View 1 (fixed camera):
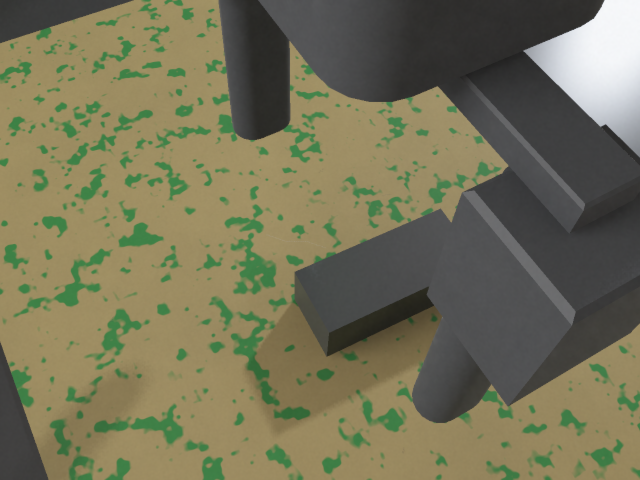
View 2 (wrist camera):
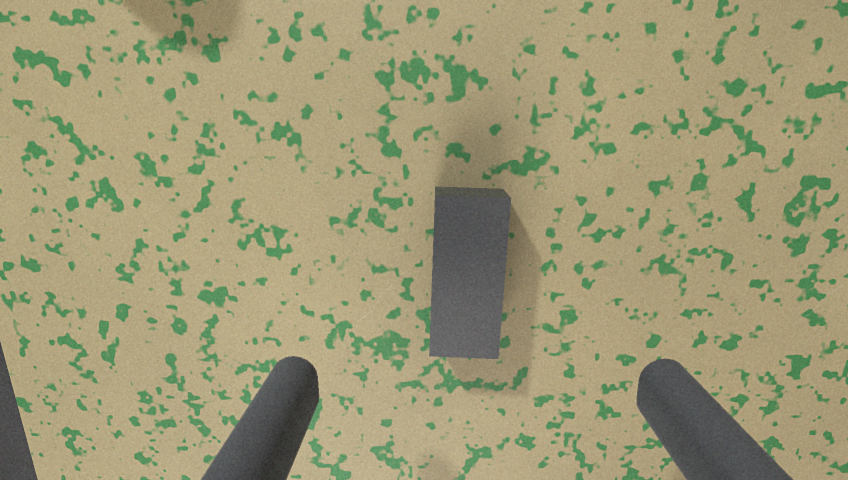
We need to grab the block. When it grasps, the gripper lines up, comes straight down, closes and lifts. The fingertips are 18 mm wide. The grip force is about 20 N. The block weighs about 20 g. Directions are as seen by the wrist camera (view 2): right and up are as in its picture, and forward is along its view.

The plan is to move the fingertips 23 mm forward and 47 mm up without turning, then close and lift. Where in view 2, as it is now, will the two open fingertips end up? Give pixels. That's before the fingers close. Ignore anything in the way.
(336, 212) and (601, 211)

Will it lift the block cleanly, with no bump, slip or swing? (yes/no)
yes

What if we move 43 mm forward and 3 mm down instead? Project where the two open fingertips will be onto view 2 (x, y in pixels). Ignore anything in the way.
(346, 355) and (580, 356)

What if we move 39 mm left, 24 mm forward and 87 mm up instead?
(213, 86) and (474, 83)

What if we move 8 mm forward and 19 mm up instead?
(326, 308) and (621, 309)
